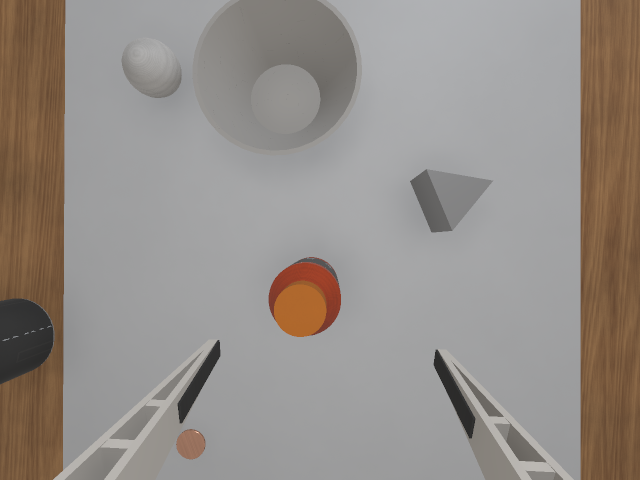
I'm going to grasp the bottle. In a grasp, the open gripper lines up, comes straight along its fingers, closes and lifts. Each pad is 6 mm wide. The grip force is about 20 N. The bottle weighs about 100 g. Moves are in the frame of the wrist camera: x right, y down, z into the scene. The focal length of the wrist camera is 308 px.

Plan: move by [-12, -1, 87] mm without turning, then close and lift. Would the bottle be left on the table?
No

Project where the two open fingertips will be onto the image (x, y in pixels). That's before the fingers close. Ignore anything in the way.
[246, 296] and [360, 300]

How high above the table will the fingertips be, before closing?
79 mm

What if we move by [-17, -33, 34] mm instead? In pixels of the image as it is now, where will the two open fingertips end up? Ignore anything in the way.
[207, 245] and [366, 250]

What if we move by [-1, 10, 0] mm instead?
[217, 378] and [431, 388]

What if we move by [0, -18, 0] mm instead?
[220, 293] and [434, 301]
